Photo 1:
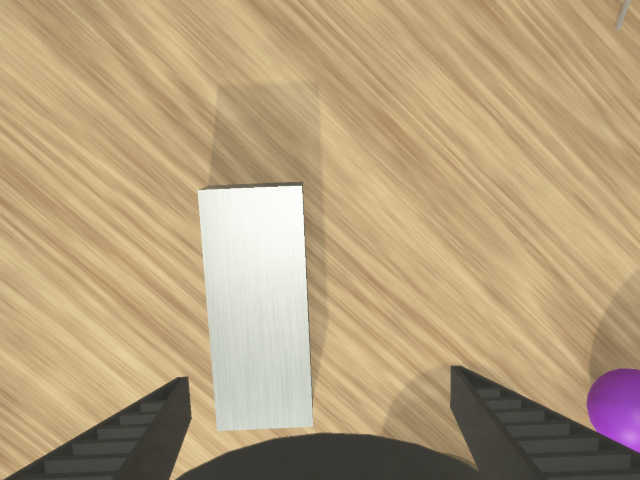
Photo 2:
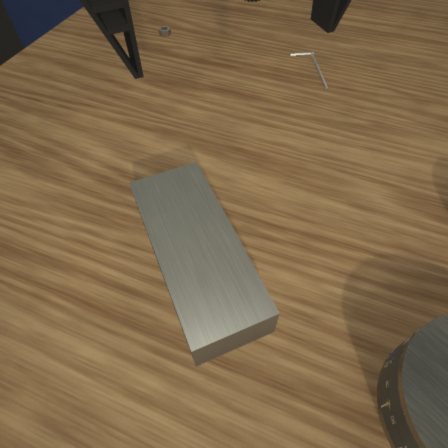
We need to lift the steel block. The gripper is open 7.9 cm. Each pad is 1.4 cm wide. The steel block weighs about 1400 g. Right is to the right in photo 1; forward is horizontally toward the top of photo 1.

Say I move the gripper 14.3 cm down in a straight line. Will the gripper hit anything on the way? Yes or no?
Yes
